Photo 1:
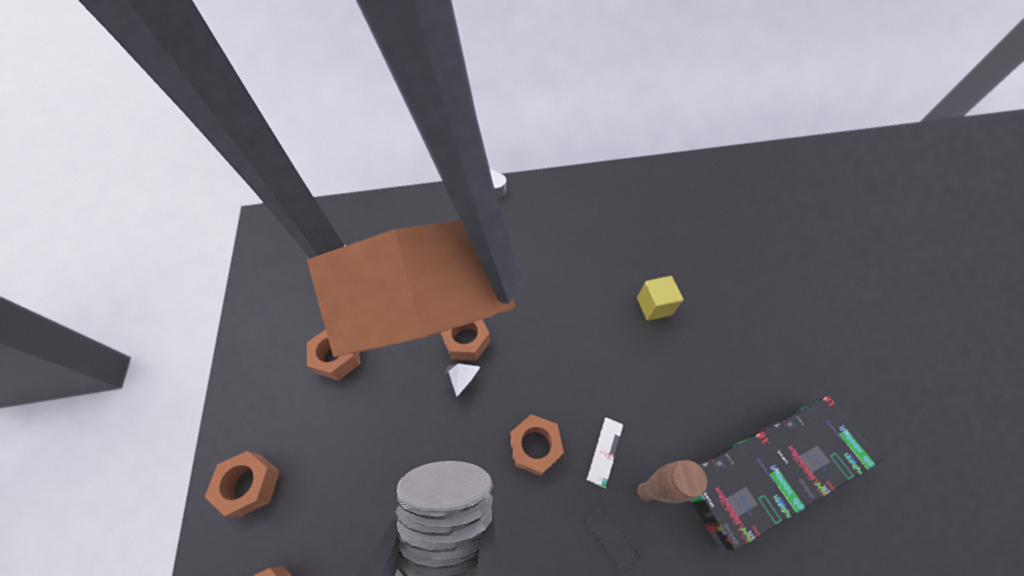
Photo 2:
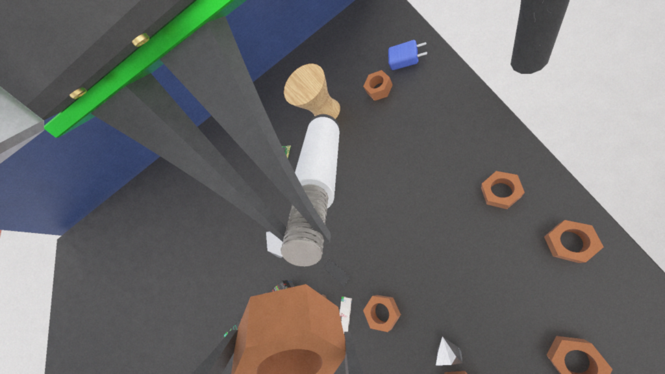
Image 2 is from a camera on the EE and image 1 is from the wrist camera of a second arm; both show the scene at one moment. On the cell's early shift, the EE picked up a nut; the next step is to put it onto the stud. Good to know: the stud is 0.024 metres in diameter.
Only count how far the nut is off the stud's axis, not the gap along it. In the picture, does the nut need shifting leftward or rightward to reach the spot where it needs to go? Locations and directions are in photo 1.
It needs shifting rightward.
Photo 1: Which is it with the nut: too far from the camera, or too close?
Too close to the camera, 4.0 mm.
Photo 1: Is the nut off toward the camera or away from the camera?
toward the camera
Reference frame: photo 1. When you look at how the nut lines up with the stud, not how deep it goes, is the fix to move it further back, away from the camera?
Yes
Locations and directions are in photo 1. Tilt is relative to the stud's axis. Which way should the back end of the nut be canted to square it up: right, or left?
It should be canted right.
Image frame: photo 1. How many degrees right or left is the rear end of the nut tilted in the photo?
15° left.
